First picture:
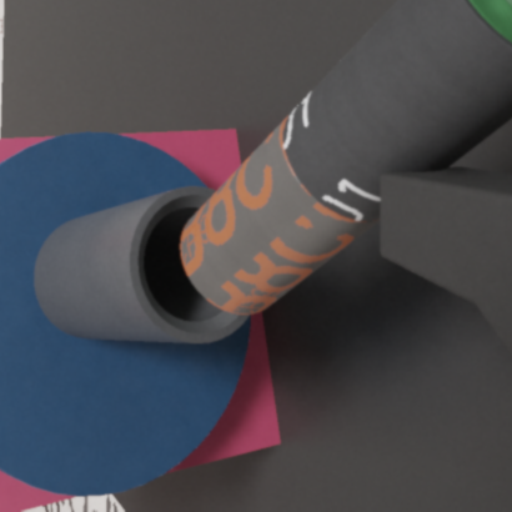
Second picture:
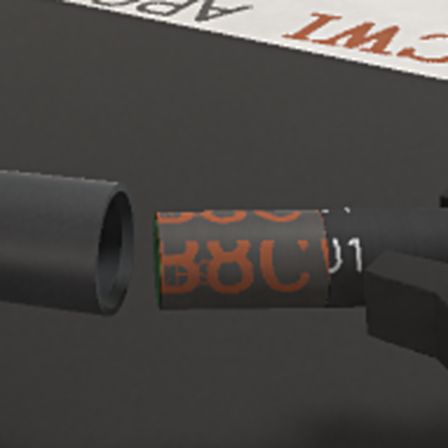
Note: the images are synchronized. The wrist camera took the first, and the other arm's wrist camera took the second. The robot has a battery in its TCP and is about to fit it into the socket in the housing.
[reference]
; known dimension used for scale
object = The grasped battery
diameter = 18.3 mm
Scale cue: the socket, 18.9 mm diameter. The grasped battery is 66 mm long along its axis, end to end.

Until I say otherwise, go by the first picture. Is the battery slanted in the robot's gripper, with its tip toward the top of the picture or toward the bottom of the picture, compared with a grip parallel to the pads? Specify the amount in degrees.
36 deg down
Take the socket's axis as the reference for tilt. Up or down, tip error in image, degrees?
Down 21°
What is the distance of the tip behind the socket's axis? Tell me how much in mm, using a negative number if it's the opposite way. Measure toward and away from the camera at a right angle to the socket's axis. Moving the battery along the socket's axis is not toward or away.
1.3
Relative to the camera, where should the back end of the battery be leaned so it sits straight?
Toward the camera
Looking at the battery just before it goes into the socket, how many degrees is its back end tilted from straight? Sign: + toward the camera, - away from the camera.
-2°
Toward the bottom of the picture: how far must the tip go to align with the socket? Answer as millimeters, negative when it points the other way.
-0.2
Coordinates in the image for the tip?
[231, 259]
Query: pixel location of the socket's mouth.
[199, 262]
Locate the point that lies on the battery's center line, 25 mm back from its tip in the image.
[315, 183]
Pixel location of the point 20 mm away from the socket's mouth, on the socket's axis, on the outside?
[265, 254]
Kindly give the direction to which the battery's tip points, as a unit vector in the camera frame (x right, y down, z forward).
[-0.42, 0.59, 0.69]
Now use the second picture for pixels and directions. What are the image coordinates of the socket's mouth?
[116, 249]
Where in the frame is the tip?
[156, 260]
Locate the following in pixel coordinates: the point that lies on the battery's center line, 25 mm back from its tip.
[286, 258]
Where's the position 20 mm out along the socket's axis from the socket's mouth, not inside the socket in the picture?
[216, 261]
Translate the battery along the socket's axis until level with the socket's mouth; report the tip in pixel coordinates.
[116, 255]
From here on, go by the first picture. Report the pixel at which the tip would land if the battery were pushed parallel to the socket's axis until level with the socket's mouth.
[206, 262]
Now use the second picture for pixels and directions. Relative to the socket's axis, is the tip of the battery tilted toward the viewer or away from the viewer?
toward
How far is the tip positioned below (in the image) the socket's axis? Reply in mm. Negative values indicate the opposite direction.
1.3
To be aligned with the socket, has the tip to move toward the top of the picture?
yes
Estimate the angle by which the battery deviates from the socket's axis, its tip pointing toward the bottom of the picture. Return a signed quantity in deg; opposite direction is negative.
8
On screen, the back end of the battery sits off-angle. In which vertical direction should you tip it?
Down
